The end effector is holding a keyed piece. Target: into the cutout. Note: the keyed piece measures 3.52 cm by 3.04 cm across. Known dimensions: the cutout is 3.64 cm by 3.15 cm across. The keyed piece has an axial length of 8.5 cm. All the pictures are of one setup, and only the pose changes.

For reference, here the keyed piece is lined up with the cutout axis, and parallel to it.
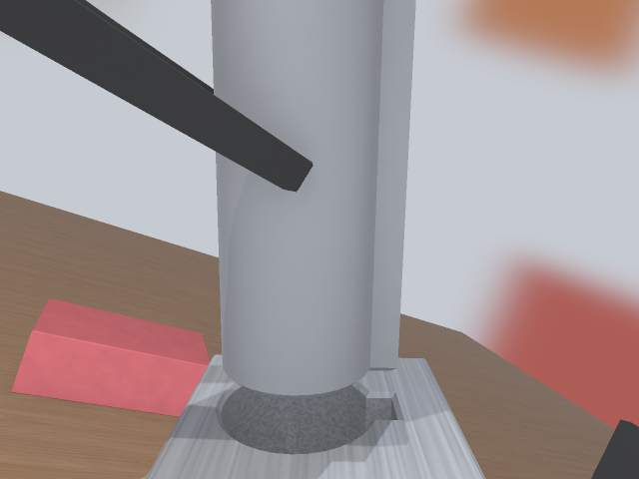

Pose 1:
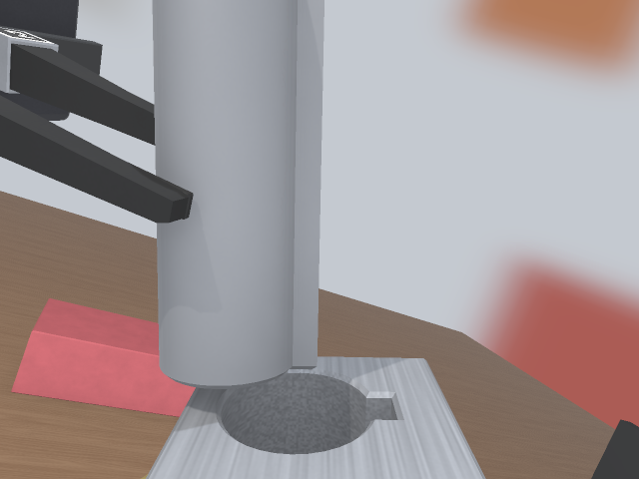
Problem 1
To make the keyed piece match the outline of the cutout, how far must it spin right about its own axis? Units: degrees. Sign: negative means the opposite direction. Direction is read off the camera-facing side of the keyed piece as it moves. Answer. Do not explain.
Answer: -1
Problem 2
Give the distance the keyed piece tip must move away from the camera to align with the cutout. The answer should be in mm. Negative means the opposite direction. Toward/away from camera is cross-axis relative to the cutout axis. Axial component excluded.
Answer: -11.3
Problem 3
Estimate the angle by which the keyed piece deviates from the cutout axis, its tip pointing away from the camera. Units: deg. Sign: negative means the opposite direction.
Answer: -5
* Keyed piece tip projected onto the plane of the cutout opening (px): (229, 380)
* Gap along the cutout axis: 4.3 mm

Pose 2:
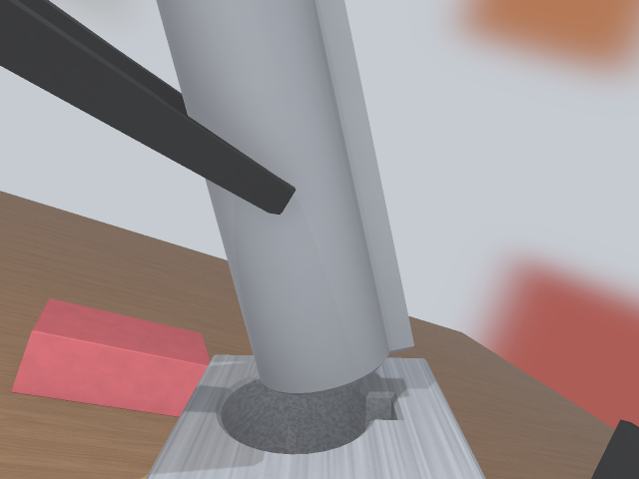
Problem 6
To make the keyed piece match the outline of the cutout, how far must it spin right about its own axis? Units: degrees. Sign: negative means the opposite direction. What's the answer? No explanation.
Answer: 0
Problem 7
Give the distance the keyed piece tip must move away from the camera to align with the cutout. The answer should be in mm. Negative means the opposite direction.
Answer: -9.1
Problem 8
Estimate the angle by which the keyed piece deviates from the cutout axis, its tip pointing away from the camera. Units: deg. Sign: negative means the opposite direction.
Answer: -1
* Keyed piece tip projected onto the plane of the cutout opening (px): (325, 382)
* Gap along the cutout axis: 5.2 mm

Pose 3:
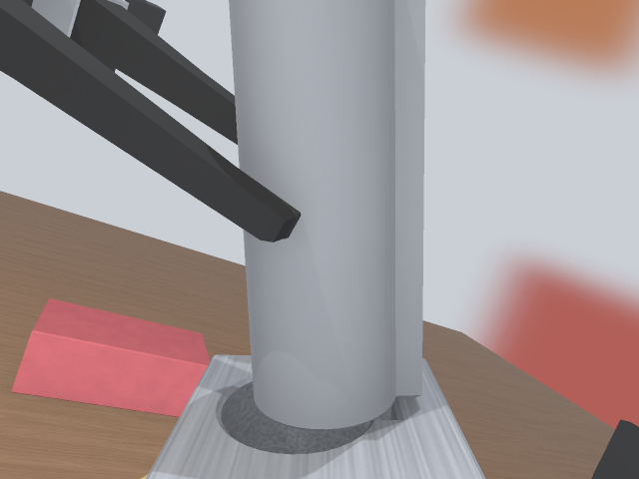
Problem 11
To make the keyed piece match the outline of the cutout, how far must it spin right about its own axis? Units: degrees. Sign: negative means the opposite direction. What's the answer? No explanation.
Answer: -1
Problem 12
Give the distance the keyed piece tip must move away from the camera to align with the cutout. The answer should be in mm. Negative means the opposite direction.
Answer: -2.4
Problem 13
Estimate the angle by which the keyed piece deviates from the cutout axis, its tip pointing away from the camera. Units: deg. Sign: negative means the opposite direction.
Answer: -1
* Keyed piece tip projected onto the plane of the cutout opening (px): (324, 397)
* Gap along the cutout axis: 0.8 mm

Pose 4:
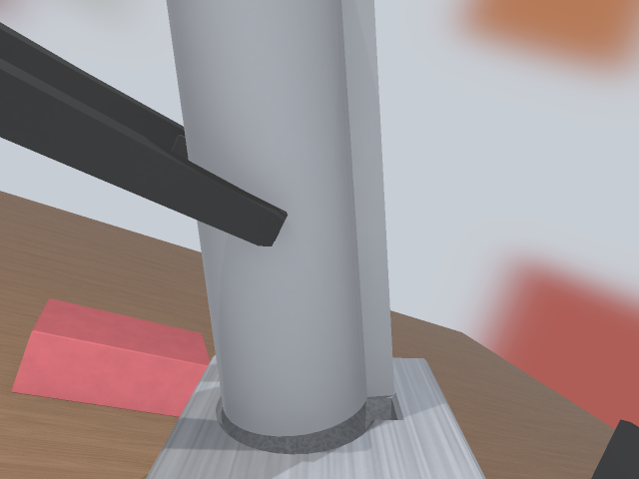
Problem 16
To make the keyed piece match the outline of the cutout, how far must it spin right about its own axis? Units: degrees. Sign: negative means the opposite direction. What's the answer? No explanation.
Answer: 0
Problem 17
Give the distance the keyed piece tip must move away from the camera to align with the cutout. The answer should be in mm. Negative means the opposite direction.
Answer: -0.1
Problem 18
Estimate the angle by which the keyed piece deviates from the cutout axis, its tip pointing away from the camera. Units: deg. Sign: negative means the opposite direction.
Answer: 1
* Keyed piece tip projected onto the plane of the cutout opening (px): (296, 403)
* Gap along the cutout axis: 1.5 mm

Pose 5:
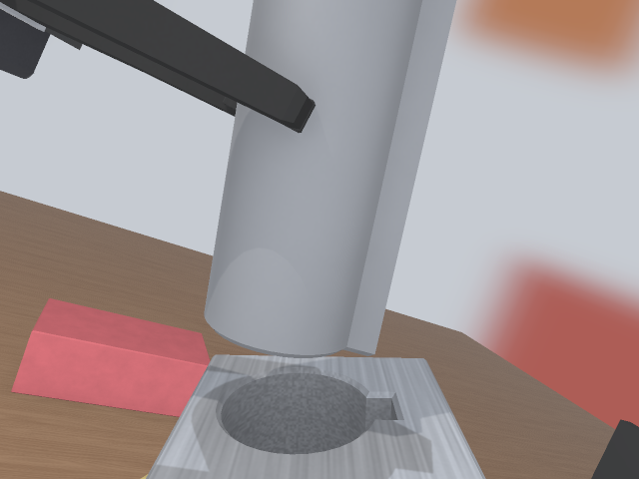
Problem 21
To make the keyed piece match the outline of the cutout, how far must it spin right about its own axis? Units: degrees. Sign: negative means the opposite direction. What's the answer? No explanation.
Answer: 11
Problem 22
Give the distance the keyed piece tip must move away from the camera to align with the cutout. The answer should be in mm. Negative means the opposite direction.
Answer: -0.6
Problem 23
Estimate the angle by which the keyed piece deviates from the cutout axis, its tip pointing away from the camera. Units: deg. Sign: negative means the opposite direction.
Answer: 0
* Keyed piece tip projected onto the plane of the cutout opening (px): (279, 402)
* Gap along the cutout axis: 16.8 mm

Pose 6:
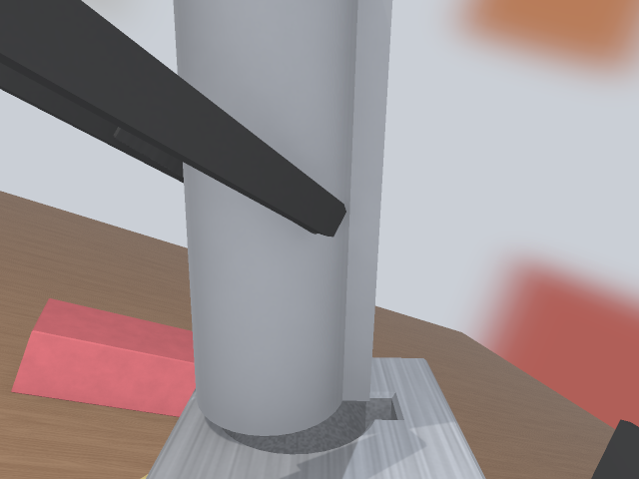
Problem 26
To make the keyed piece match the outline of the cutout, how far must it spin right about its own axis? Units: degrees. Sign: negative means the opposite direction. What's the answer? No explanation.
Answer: 0
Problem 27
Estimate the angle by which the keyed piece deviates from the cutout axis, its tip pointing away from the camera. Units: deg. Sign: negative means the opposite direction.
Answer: 4
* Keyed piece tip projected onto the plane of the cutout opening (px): (271, 403)
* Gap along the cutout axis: 2.6 mm

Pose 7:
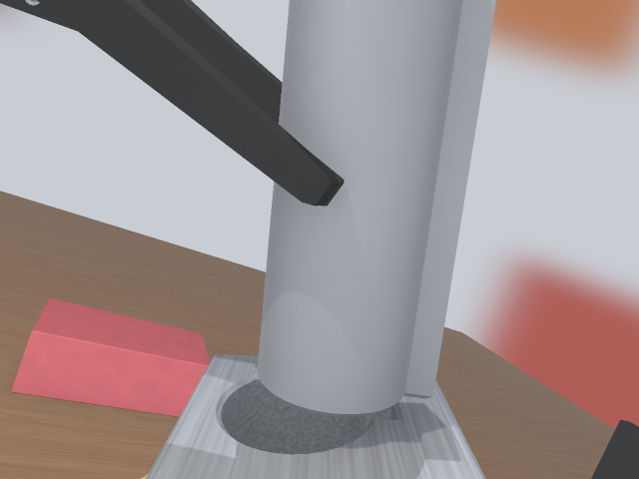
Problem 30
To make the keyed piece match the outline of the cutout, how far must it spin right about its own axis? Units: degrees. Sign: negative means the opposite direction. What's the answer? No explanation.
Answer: 4
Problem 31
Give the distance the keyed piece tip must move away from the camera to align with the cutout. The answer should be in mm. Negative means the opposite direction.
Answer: 1.1
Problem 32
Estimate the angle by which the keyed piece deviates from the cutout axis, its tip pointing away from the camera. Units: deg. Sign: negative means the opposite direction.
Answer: -1
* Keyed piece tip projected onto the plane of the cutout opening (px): (330, 406)
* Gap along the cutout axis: 6.0 mm
